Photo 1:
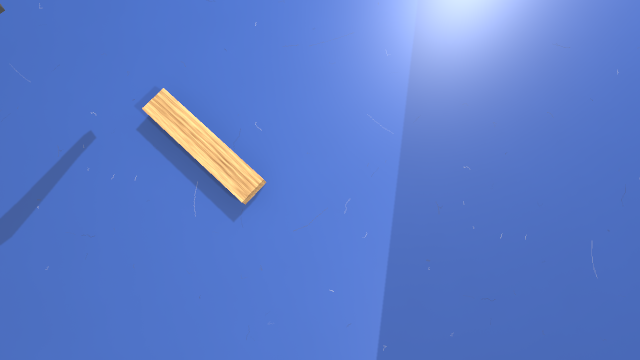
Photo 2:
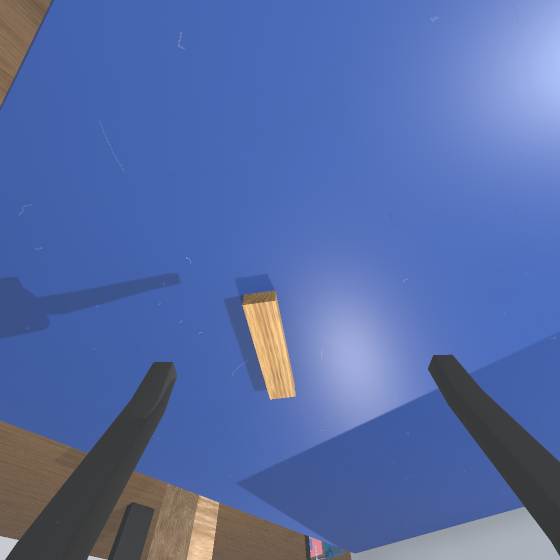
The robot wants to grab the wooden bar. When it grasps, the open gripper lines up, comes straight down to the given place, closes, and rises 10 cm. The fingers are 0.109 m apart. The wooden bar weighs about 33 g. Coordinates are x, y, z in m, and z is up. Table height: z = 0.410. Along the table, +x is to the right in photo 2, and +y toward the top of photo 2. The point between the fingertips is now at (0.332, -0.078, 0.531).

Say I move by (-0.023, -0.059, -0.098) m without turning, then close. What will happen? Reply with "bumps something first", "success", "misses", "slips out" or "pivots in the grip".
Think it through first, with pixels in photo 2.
Open fingertips: (196, 321) and (328, 318)
Their height above the table: 0.024 m
Way in: clear.
Between the pads: nothing. They close 0.009 m short of it.
Answer: misses
